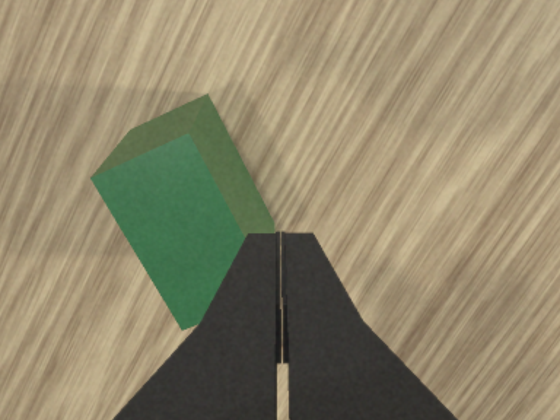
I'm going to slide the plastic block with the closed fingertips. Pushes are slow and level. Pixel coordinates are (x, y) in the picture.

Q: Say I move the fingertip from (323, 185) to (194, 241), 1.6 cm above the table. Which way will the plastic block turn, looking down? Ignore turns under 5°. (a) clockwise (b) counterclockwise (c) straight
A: a

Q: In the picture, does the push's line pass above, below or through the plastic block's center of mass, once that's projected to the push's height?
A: Below it

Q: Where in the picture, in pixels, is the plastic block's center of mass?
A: (195, 204)

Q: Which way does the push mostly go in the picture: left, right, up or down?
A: left
